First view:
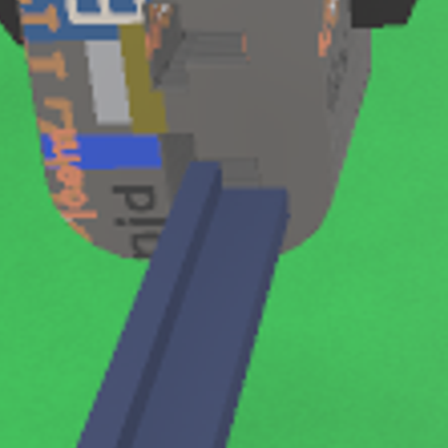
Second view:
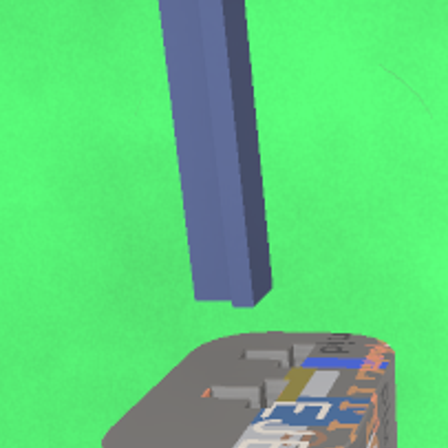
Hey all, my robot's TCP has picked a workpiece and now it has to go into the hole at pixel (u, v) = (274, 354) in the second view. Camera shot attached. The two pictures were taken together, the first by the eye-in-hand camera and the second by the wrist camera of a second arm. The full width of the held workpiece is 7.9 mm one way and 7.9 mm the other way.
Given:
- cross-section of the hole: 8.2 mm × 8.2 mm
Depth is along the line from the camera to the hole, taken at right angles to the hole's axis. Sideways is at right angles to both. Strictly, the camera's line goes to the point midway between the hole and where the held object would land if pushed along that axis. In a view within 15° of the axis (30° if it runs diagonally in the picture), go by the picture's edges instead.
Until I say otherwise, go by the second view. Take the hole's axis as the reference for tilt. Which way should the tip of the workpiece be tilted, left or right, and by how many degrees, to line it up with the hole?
Left, 2 degrees
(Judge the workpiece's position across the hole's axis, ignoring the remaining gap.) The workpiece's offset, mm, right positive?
-4.6 mm
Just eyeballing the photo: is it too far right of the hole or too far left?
It's too far left.
